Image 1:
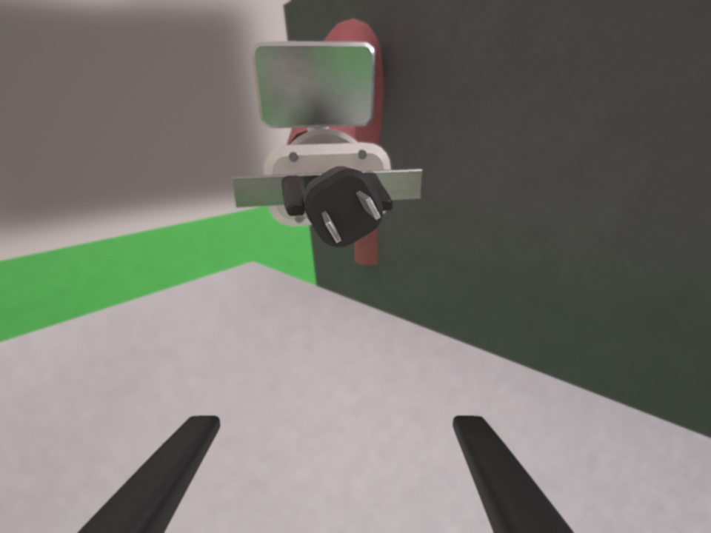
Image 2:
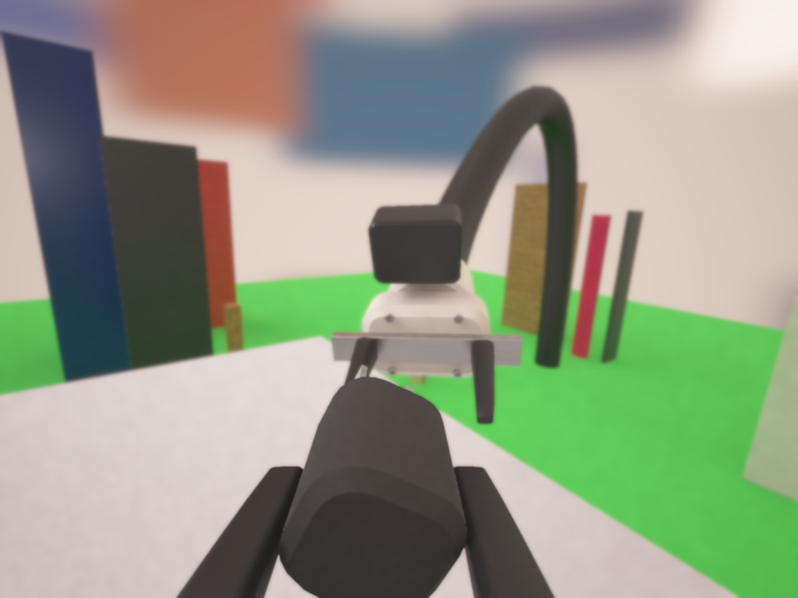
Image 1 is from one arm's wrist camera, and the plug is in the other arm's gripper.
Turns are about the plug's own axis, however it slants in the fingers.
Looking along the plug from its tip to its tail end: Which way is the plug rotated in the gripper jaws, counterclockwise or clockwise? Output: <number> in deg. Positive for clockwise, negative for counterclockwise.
-27
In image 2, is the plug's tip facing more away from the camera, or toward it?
Away
